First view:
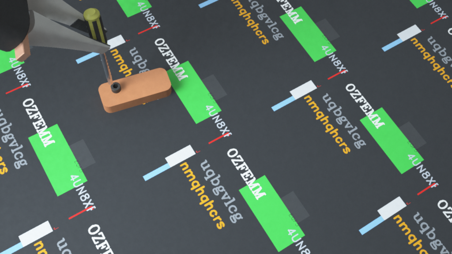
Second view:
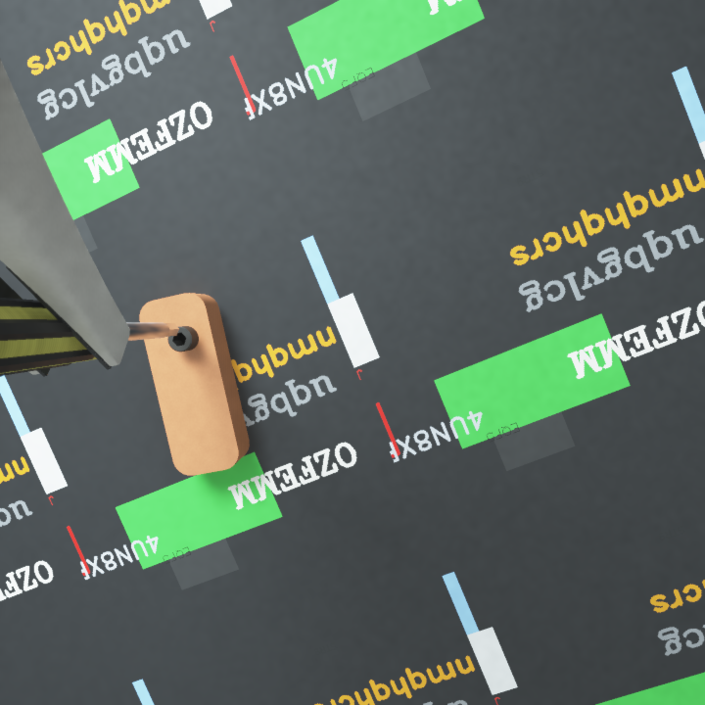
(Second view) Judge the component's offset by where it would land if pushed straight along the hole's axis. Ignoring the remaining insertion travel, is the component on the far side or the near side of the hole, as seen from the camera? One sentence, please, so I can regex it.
It is on the near side.
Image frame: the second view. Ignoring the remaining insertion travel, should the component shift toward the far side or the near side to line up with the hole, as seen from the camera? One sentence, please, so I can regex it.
It should shift toward the far side.
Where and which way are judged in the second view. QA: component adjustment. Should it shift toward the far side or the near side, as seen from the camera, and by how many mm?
Far side, 0.8 mm
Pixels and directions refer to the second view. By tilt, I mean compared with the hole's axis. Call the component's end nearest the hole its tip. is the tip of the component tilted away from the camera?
yes
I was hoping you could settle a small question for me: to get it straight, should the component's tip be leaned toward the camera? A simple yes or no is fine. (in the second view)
Yes
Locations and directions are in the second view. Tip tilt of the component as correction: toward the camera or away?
As correction, the tip should be tilted 6.4° toward the camera.
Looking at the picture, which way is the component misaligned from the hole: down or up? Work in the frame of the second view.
Up
